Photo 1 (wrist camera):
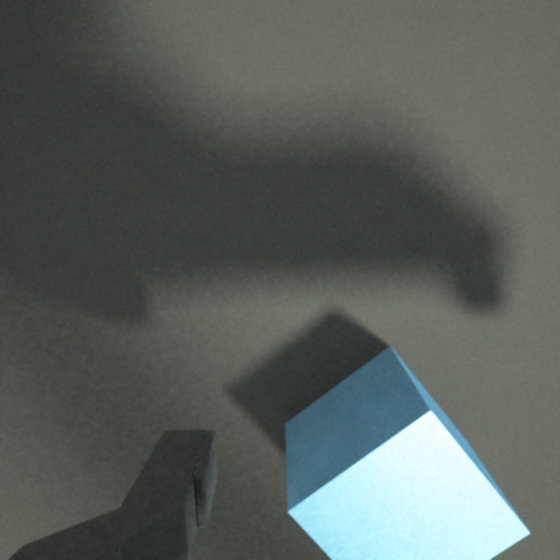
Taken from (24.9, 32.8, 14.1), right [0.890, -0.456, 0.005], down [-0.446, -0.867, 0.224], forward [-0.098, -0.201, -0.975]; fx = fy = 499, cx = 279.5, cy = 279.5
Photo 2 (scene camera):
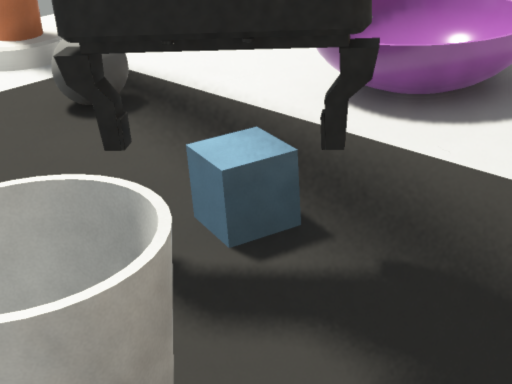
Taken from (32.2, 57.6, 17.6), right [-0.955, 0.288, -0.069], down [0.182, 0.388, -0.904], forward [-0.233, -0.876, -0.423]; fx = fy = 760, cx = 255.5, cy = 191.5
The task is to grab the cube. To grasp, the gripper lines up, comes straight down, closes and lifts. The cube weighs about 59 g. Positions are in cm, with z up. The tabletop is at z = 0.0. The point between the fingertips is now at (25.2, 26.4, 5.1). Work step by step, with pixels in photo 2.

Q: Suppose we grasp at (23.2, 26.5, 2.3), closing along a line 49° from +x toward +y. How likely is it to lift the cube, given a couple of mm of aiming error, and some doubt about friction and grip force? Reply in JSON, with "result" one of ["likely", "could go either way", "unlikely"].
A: Open fingertips: (229, 238) and (303, 158)
Their height above the table: 2.3 cm
Way in: clear.
The fingers overlap it by 1.7 cm from their tips.
They meet a corner or a slope.
That's too steep for friction to hold.
Answer: {"result": "unlikely"}
